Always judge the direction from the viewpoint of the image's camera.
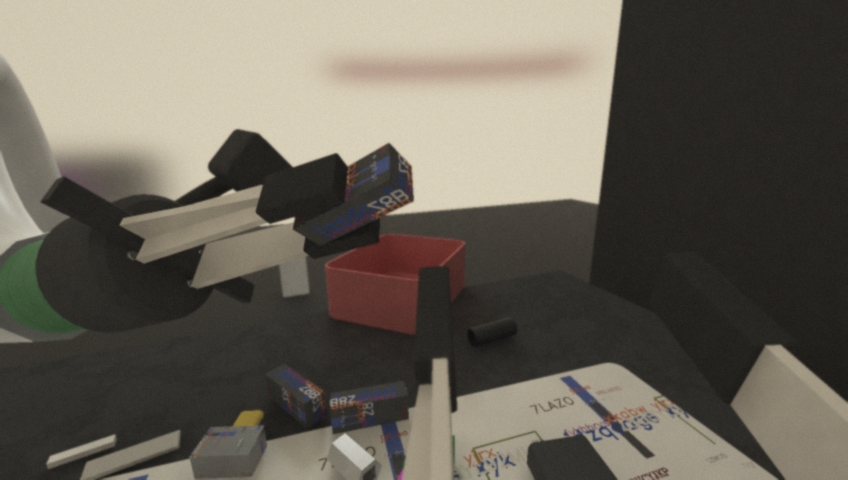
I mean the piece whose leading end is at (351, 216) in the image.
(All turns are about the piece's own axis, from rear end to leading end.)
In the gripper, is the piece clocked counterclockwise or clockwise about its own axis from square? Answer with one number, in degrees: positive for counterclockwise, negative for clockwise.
12.8
